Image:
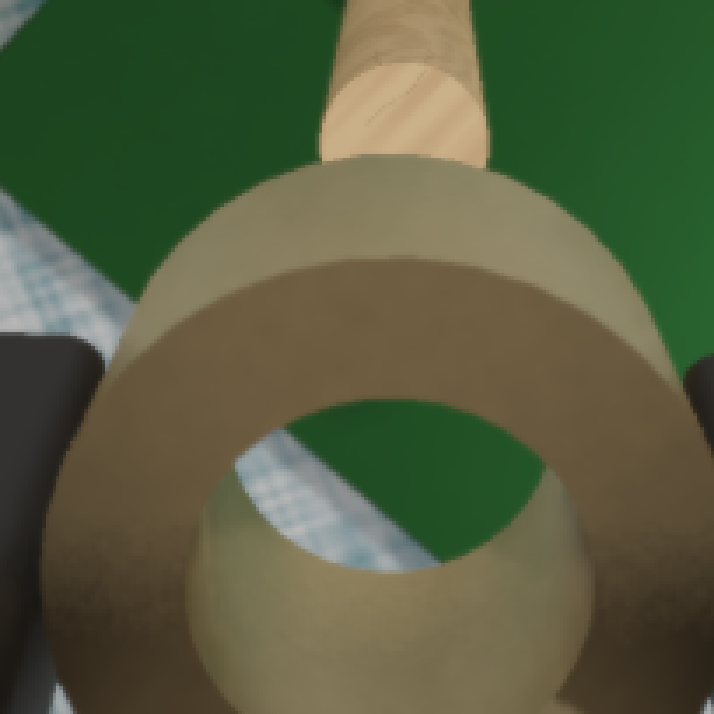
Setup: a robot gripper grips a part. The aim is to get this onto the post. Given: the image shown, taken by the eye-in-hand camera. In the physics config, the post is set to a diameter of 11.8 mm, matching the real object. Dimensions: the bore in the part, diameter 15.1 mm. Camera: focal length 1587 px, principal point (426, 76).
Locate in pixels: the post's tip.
(404, 144)
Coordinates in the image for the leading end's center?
(391, 422)
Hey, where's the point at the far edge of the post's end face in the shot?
(402, 223)
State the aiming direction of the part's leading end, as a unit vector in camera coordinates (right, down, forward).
[-0.02, -0.20, 0.98]
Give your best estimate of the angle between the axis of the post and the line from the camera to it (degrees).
17 degrees
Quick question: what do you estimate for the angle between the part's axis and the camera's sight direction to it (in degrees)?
24 degrees
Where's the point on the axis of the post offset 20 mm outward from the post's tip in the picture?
(402, 248)
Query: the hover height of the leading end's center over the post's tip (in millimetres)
39.3 mm
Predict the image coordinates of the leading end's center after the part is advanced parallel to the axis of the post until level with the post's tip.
(399, 158)
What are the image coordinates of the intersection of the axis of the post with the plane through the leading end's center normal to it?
(398, 401)
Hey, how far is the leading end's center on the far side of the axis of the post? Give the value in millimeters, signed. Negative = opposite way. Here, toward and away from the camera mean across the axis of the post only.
1.0
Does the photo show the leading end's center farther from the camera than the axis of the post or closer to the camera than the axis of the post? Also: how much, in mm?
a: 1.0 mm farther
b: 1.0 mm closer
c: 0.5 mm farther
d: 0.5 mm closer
a
